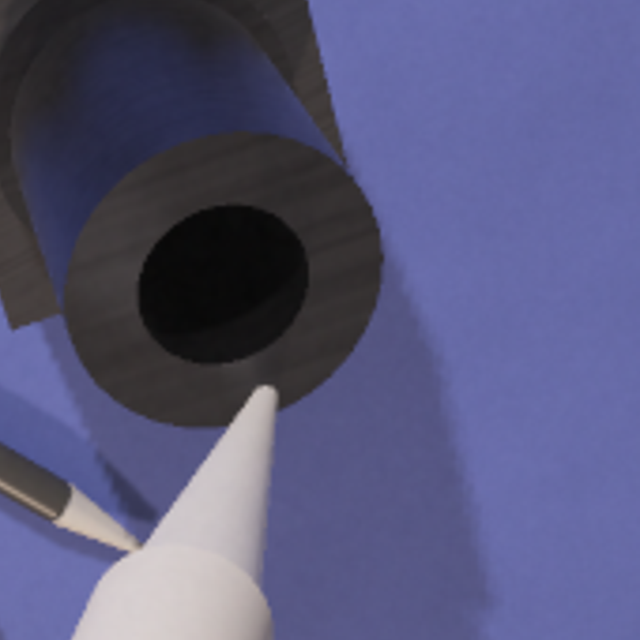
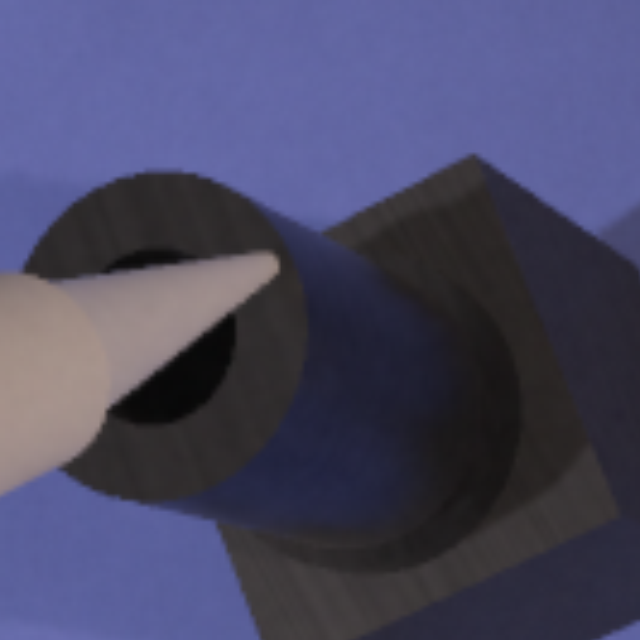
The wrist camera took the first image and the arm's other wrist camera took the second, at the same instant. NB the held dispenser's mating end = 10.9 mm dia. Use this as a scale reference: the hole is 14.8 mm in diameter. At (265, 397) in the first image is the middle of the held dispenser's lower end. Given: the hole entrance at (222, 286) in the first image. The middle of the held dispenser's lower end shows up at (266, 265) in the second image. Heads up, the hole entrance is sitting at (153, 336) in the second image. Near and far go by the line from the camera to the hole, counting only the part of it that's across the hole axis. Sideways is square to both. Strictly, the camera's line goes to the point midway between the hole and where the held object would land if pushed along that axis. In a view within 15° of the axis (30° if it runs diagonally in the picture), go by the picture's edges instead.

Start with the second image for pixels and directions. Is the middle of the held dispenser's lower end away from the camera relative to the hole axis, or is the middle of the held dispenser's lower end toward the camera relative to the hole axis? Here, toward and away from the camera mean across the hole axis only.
toward
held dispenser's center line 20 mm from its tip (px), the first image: (229, 494)
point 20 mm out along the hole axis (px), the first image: (272, 384)
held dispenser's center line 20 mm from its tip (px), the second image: (161, 310)
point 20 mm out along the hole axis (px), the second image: (35, 292)
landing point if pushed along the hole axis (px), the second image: (268, 266)
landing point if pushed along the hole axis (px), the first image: (264, 395)
